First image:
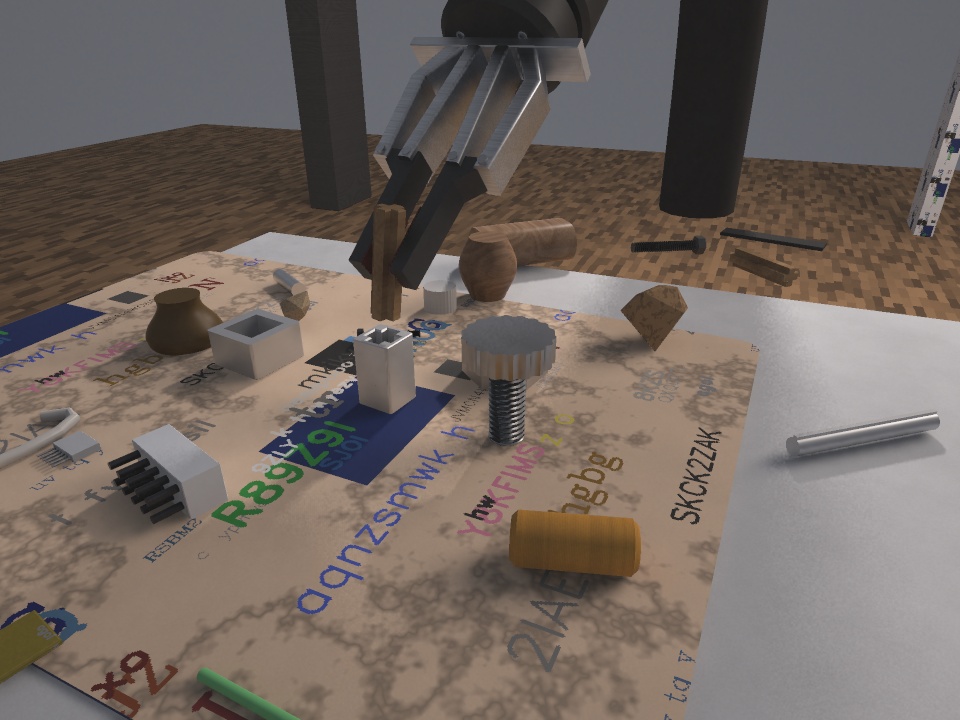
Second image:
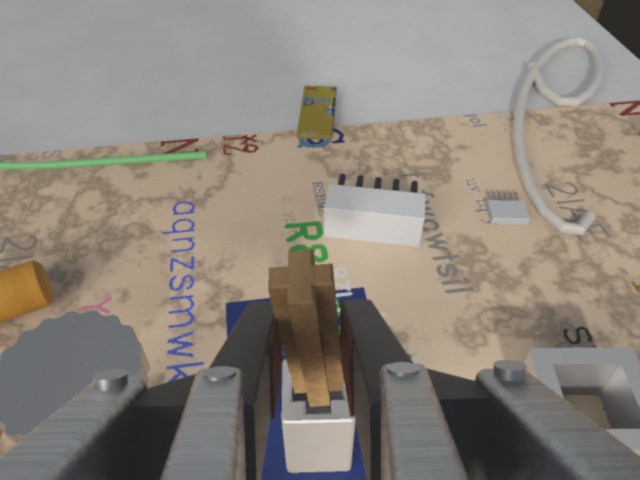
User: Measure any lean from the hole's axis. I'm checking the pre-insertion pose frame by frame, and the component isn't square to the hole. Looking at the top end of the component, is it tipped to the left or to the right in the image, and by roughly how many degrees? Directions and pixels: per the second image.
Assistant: To the left, about 4.3°

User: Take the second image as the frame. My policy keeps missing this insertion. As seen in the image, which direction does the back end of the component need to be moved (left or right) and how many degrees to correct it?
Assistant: Right, 4.3 degrees

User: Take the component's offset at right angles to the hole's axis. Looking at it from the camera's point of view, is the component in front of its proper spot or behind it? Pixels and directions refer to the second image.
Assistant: front

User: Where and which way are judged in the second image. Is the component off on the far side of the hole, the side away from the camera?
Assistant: No

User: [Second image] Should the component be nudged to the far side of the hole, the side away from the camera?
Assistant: Yes

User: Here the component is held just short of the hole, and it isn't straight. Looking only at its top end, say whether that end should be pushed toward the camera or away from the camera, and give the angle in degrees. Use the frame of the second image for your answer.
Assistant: Away from the camera, 4.5°

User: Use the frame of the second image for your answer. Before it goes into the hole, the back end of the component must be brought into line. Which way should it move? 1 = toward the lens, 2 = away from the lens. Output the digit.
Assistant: 2
